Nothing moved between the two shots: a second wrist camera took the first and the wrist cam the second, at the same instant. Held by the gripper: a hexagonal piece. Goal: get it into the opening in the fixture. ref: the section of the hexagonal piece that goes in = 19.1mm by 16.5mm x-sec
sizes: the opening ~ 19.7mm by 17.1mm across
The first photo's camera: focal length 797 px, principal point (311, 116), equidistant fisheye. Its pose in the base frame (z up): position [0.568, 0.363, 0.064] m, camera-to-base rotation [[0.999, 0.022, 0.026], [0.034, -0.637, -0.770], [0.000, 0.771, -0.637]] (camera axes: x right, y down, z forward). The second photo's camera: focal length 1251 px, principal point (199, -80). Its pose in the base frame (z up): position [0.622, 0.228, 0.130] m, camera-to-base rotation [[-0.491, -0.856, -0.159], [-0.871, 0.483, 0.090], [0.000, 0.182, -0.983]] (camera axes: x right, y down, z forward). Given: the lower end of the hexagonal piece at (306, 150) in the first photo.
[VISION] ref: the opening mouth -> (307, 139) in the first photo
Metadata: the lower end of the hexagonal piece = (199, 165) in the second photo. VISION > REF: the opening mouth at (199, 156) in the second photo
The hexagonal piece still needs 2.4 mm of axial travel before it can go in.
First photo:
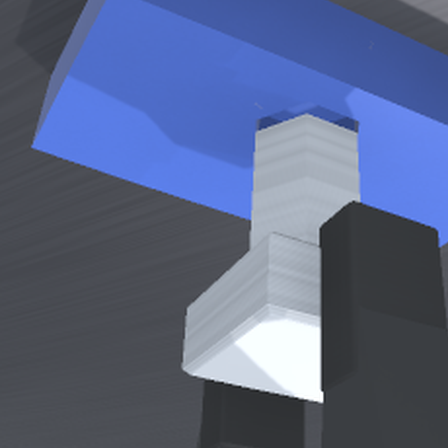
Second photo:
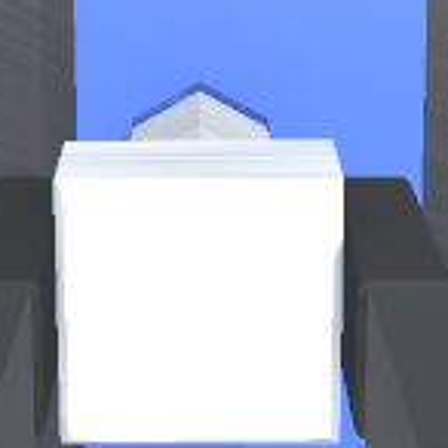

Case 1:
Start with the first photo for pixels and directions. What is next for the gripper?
It's lined up and straight, so push it straight in.

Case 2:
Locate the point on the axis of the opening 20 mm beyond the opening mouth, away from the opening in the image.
(306, 240)

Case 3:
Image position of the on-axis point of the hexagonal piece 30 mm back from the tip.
(305, 312)

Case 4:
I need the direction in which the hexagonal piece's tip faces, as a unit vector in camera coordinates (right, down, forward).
[0.00, -0.77, 0.64]

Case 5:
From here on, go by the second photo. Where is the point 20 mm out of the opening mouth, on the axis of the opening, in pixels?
(199, 223)

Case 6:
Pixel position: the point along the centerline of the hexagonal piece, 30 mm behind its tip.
(199, 277)

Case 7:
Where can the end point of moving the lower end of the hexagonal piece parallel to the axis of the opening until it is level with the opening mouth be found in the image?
(199, 157)

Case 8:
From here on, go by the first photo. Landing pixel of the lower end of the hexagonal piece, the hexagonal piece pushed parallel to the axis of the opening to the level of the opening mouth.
(306, 138)
